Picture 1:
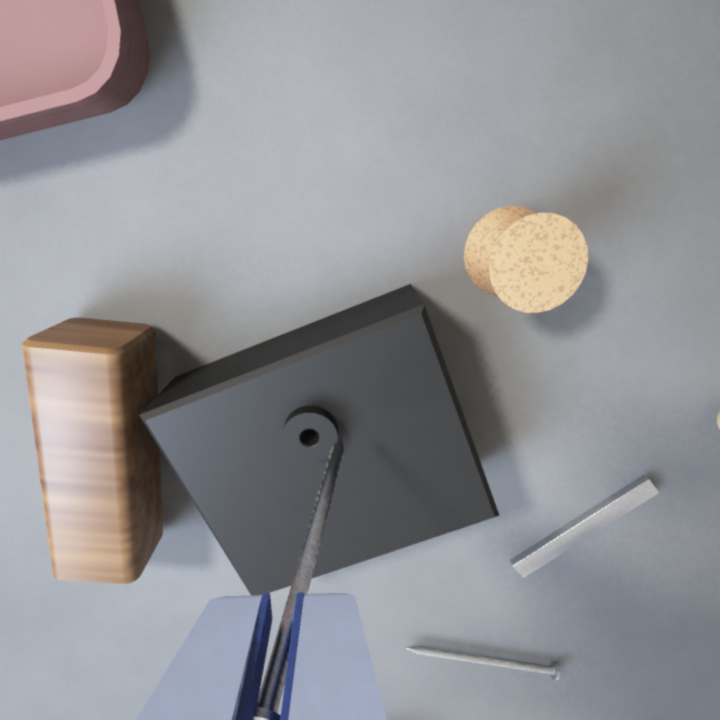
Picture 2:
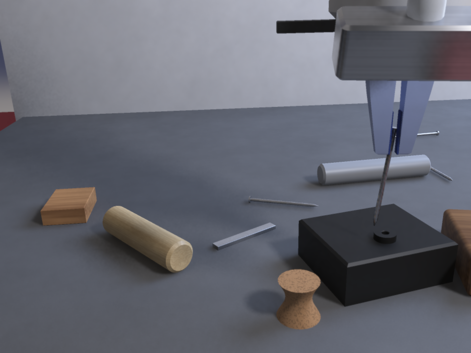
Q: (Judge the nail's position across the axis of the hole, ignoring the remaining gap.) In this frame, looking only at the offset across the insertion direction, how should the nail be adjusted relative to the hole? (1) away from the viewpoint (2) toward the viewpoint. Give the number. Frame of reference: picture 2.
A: 1
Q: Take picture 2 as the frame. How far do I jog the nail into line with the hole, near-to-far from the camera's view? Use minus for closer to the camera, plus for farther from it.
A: +4.8 mm
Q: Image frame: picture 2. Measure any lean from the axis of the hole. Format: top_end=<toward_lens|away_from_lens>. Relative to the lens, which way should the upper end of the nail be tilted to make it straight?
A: top_end=toward_lens
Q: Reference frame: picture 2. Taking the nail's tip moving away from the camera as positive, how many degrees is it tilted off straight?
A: -7°
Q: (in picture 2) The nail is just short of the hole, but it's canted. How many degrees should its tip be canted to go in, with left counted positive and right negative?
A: -7°
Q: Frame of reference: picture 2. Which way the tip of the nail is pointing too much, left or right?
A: It points too much to the left.
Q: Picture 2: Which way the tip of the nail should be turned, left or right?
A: It should be turned to the right.
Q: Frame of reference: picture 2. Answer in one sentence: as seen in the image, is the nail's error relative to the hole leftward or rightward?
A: Its error is leftward.
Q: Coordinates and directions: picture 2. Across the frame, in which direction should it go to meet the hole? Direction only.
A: right
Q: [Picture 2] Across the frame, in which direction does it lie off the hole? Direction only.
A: left
